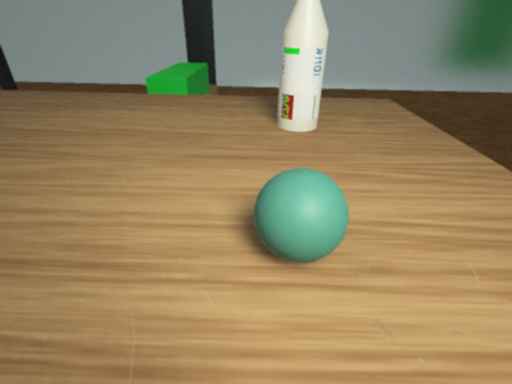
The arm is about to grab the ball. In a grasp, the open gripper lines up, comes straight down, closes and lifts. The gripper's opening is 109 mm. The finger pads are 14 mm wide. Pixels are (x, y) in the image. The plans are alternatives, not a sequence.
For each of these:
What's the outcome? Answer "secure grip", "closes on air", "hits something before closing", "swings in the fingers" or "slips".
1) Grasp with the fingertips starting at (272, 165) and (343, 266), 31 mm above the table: secure grip
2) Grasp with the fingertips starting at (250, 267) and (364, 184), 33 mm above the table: secure grip
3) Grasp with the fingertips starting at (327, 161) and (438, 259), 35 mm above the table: closes on air
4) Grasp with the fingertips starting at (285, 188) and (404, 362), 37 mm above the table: hits something before closing
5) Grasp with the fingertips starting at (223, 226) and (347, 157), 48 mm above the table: slips
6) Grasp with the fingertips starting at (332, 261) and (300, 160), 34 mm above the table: secure grip
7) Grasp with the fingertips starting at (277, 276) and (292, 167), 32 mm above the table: secure grip
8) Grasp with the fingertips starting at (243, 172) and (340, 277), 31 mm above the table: secure grip
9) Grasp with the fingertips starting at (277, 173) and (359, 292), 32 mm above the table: secure grip
